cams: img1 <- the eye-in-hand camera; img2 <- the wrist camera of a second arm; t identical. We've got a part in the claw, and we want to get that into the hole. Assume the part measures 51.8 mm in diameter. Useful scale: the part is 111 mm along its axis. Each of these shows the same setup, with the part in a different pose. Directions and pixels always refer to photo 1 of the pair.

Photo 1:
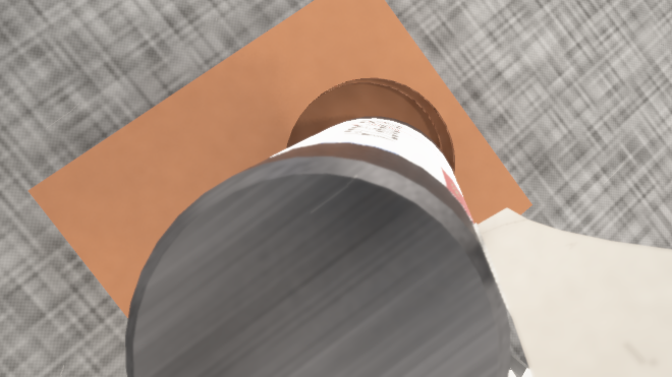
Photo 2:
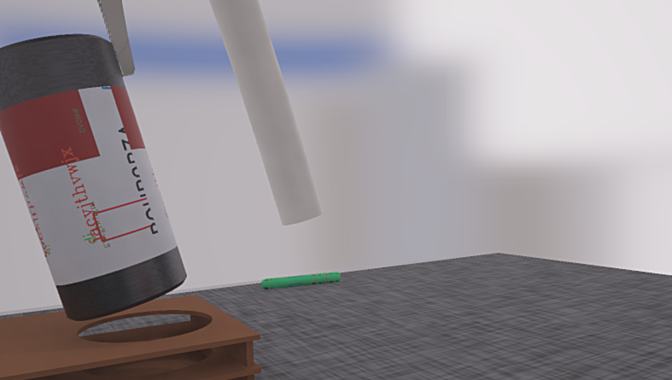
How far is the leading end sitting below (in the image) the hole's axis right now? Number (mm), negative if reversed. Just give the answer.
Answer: 10
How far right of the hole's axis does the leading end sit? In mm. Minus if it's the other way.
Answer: -2
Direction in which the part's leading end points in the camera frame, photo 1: [0.00, 0.00, 1.00]

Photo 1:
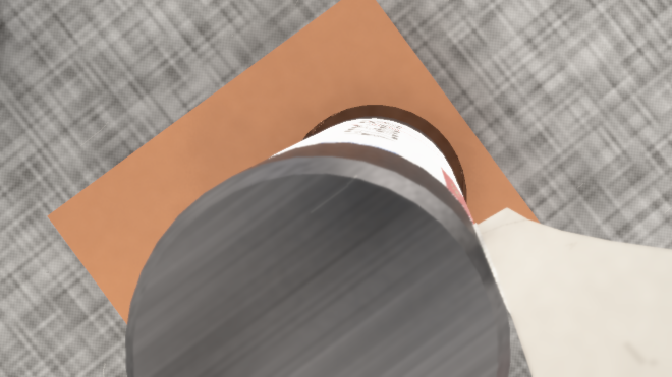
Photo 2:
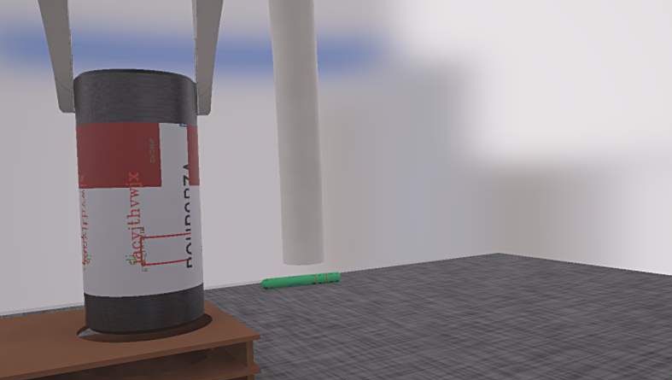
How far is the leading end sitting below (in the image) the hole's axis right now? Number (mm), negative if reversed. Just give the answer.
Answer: 0
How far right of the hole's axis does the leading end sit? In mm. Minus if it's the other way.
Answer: 0
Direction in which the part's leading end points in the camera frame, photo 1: [0.00, 0.00, 1.00]

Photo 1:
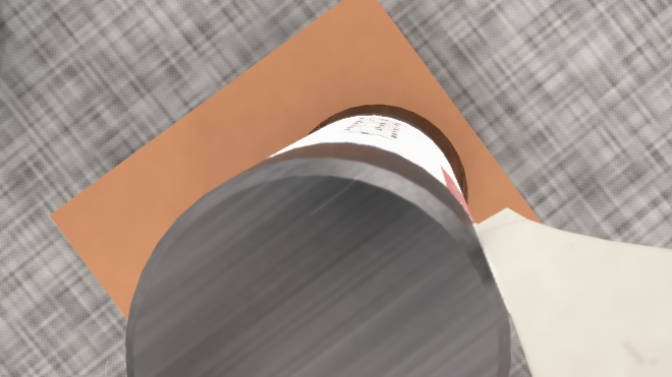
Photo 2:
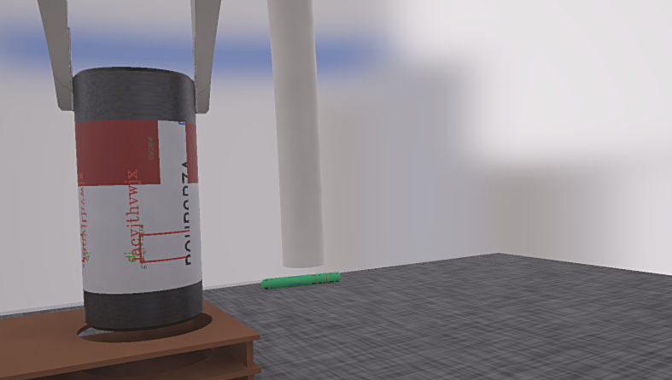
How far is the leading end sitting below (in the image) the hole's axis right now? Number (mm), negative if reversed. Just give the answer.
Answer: -1
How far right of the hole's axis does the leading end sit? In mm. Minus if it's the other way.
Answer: -1
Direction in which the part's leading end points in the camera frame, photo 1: [0.00, -0.01, 1.00]
